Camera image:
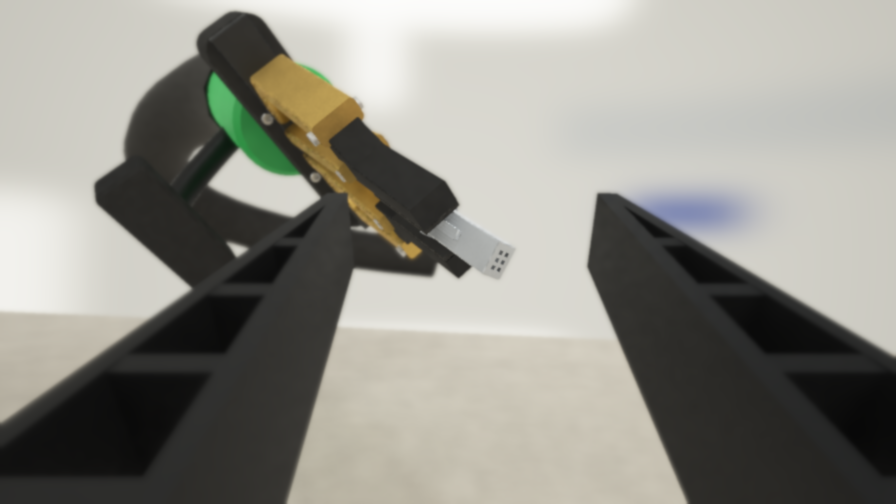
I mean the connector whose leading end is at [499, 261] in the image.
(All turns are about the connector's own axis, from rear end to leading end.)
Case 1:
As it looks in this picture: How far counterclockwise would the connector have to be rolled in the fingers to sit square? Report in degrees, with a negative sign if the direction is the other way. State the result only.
-27

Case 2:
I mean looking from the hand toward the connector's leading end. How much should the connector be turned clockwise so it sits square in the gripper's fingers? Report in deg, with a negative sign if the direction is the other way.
-27

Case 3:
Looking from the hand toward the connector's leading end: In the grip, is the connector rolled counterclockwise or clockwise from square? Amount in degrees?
Clockwise, 27 deg
